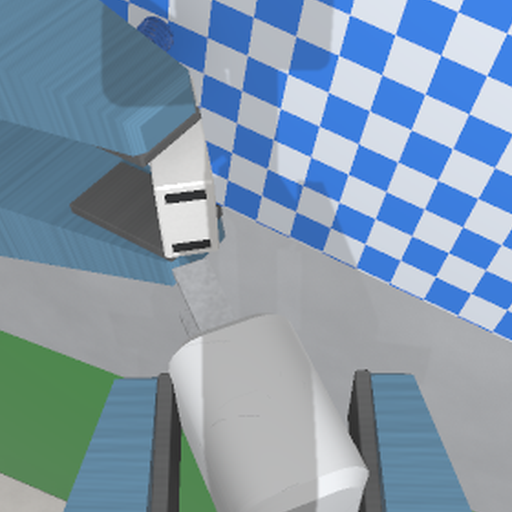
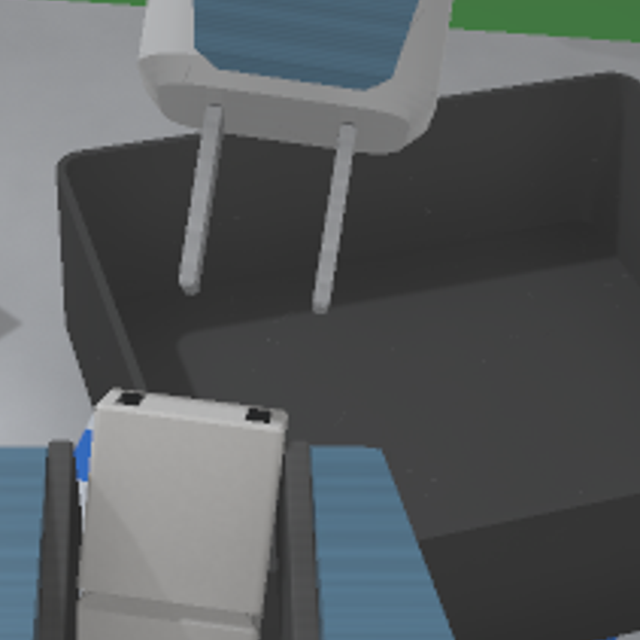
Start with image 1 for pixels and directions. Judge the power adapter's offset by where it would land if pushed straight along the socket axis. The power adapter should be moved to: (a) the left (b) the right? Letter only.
b
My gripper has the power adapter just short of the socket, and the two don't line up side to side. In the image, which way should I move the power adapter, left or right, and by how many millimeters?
Right, 1.4 mm
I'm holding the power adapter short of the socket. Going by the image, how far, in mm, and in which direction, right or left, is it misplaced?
1.4 mm, left
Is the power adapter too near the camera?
No
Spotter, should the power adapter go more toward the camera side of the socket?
Yes
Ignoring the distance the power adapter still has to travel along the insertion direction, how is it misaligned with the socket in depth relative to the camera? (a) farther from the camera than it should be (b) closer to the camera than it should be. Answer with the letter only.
a
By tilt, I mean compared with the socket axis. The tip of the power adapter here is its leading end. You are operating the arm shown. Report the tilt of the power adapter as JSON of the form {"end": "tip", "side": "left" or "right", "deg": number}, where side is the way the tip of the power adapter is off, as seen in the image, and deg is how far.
{"end": "tip", "side": "left", "deg": 13}
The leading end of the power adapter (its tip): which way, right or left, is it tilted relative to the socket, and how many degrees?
Left, 13°
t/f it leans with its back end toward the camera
false
